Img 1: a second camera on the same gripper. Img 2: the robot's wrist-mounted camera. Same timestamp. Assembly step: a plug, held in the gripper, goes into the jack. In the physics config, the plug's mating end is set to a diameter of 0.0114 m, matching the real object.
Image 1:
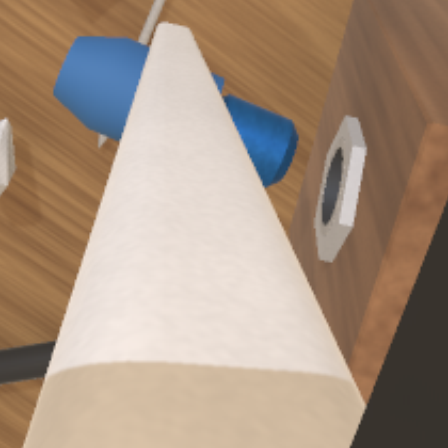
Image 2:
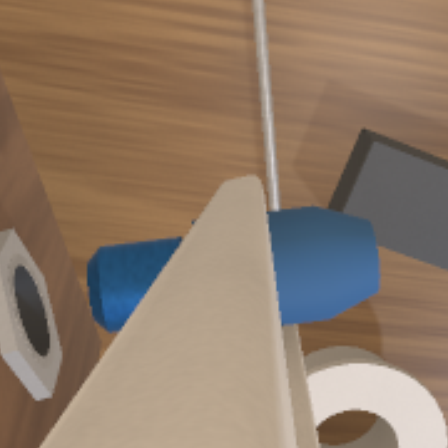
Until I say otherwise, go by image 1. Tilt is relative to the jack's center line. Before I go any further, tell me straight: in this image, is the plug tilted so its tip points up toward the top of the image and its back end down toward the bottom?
No

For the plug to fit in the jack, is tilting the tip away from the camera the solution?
No

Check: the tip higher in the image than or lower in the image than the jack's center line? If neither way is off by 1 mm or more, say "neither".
higher

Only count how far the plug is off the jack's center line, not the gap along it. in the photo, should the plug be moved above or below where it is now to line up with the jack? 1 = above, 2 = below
2

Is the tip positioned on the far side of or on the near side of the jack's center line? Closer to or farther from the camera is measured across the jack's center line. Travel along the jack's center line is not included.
far side

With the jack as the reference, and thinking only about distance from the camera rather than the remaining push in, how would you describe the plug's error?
Further from the camera than the target
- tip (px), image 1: (287, 157)
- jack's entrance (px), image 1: (332, 186)
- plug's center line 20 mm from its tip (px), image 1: (169, 108)
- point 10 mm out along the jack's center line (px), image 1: (268, 171)
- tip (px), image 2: (92, 291)
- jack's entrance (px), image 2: (32, 310)
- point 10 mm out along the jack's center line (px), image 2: (108, 288)
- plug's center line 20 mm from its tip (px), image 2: (243, 272)
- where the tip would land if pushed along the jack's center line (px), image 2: (39, 306)
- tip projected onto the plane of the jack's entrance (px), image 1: (332, 167)
